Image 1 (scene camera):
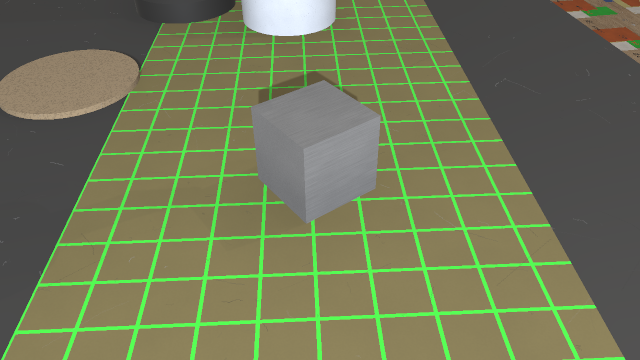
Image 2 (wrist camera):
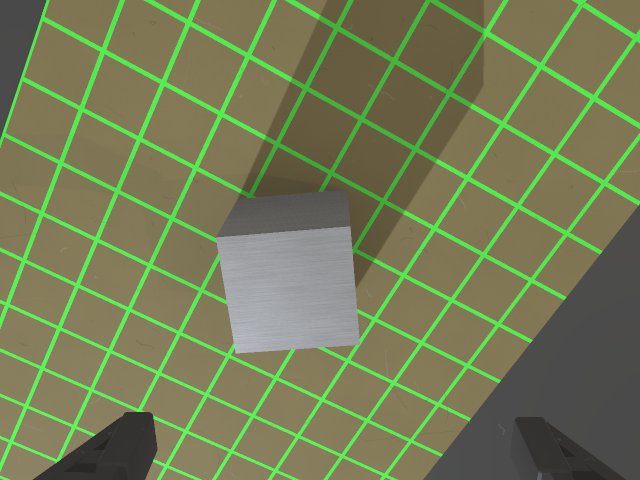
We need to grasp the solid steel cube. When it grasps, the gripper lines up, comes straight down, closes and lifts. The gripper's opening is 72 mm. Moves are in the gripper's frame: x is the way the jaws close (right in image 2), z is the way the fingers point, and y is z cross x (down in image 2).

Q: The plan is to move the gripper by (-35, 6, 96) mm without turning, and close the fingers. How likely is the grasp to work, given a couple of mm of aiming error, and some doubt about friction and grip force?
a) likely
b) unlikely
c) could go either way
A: b

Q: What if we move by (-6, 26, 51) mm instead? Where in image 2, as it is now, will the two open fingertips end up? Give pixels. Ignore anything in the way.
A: (194, 387) and (431, 390)
